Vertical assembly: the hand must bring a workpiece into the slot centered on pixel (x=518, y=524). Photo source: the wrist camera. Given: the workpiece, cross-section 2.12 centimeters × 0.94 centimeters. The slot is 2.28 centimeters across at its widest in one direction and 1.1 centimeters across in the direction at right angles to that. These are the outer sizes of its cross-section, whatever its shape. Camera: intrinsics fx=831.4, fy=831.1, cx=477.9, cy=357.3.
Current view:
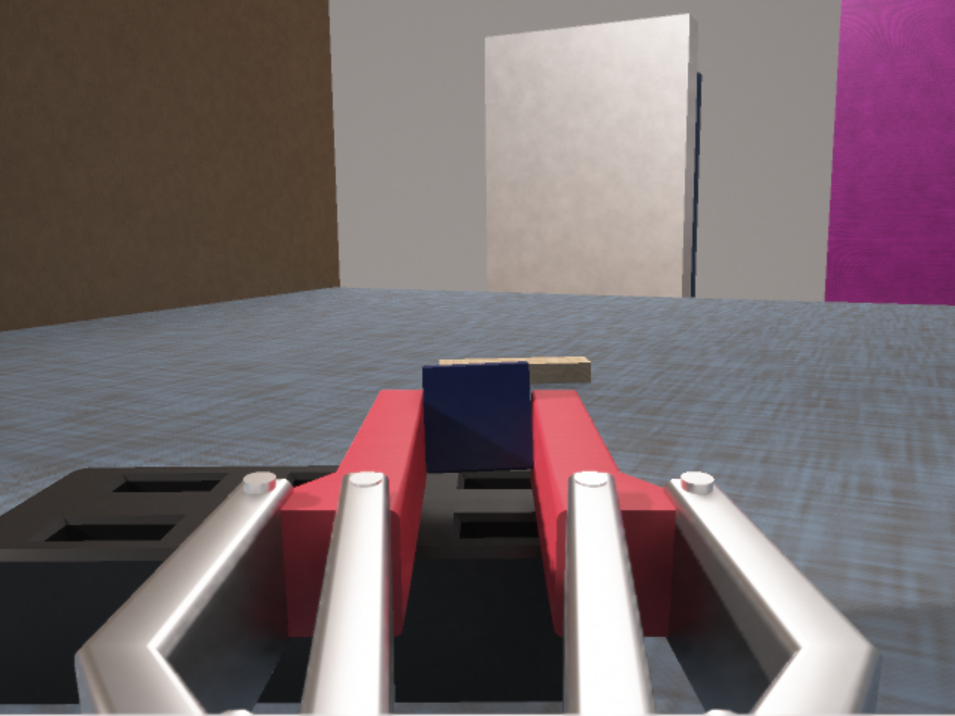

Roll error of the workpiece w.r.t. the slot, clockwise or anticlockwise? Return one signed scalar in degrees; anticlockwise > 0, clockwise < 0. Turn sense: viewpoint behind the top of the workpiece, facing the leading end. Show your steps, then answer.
Across its leading end, its midline runs from (429, 472) to (530, 468)
Matched to the slot, that would run from (430, 472) to (530, 468)
So it's rolled about 1° anticlockwise
Final answer: 1
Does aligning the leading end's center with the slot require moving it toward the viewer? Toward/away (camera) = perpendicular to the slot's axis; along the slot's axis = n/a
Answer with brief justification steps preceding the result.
Leading end at (480, 470), slot at (518, 524)
Gap along the axis ≈ 8.9 mm
Pushed straight in, it lands at (480, 512)
Its miss has a component of 12.3 px away from the viewer
Scale that way ≈ 1.78 px/mm
Offset = 12.3 / 1.78 = 6.9 mm
Final answer: Yes
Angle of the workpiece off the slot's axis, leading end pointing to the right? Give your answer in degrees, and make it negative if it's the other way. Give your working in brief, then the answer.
Leading end at (480, 470)
20 mm back along its center line: (475, 371)
If it were straight, that would be at (479, 372)
The difference has a component of 3.8 px to the left
At about 4.98 px/mm, that's 3.8 / 4.98 = 0.8 mm
Its top leans asin(0.8 / 20) = 2° that way, so its leading end points to the right
Final answer: 2
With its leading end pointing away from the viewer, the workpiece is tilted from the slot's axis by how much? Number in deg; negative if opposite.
-14
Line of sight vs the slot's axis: 69°
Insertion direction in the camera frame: [0.01, 0.99, 0.17]
